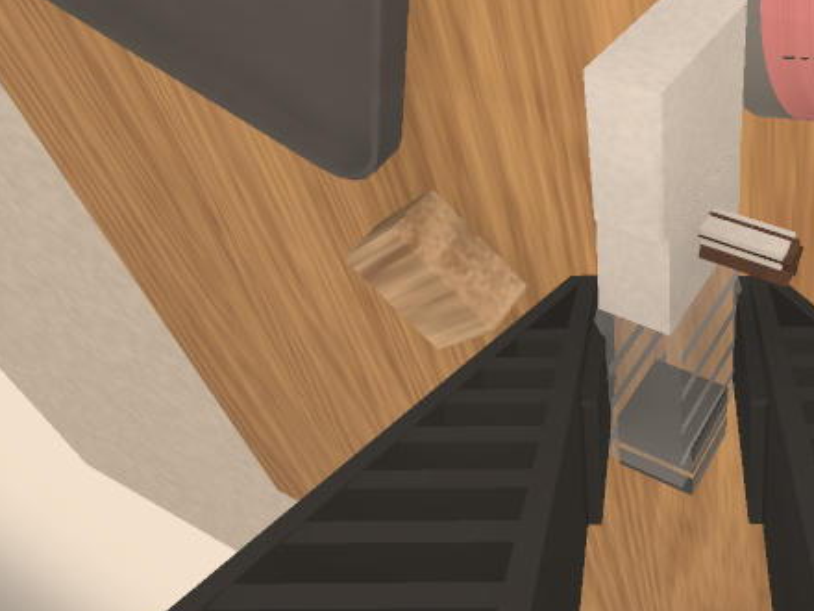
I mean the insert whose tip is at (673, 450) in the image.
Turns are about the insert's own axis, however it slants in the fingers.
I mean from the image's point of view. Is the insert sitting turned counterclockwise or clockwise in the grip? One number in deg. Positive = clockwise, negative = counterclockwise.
27
